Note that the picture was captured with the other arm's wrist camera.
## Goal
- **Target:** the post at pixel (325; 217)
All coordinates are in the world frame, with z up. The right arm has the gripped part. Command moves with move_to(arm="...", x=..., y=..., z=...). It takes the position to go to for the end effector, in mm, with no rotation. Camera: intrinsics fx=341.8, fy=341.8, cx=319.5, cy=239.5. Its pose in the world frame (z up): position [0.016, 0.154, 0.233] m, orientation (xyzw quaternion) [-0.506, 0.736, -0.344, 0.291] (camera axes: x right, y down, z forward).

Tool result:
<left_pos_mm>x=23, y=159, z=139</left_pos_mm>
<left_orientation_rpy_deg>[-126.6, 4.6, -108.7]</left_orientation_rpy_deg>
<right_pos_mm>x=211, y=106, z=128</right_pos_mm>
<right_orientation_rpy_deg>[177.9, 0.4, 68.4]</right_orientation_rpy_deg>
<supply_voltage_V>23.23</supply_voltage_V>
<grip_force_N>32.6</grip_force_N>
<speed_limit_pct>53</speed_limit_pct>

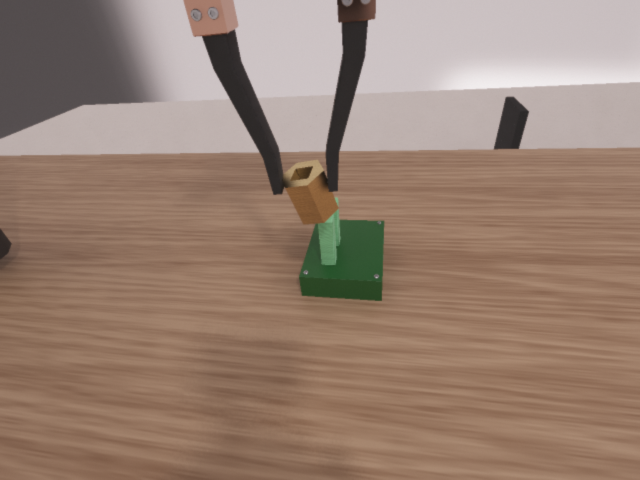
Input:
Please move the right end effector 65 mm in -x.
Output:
move_to(arm="right", x=146, y=106, z=128)
